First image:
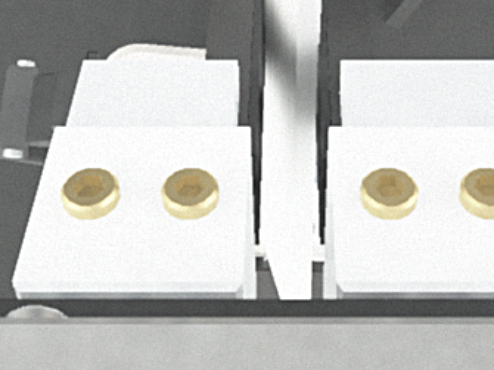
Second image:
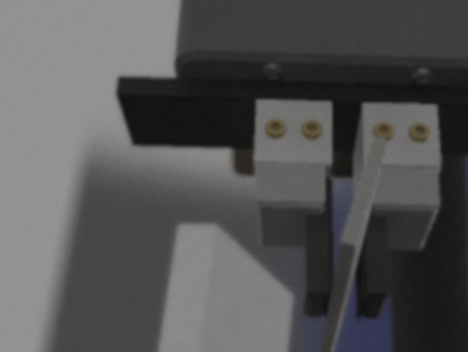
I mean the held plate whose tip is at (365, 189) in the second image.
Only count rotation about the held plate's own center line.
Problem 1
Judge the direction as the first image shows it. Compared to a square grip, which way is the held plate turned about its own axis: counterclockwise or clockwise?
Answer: counterclockwise
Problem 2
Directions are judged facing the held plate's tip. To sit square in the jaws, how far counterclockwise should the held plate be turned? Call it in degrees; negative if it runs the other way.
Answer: +16.1
